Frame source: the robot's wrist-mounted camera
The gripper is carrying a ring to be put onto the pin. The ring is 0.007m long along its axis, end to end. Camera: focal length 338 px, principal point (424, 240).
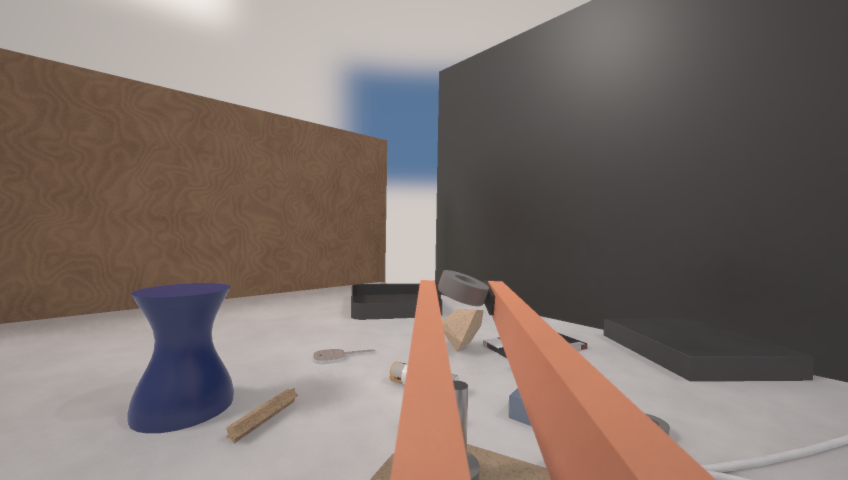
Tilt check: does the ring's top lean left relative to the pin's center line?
No
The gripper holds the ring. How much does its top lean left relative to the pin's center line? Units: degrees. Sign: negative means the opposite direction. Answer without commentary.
-18
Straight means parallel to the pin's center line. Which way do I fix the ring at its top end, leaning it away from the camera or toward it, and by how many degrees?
Away from the camera, 3°
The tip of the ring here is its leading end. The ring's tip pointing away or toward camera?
away
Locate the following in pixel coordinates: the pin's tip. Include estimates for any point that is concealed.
(457, 385)
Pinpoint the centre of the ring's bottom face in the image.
(460, 296)
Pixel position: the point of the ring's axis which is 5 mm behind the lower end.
(464, 284)
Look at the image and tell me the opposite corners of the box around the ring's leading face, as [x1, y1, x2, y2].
[437, 286, 482, 306]
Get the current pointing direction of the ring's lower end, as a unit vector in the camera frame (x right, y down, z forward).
[-0.32, 0.94, 0.12]
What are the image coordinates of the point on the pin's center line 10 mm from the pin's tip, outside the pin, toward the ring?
(458, 360)
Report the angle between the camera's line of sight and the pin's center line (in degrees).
65 degrees
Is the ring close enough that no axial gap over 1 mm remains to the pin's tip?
No
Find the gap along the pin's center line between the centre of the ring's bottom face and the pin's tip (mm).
36.0 mm
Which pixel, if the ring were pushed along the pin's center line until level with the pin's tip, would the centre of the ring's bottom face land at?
(458, 386)
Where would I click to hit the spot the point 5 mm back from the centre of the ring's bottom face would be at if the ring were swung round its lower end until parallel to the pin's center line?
(460, 283)
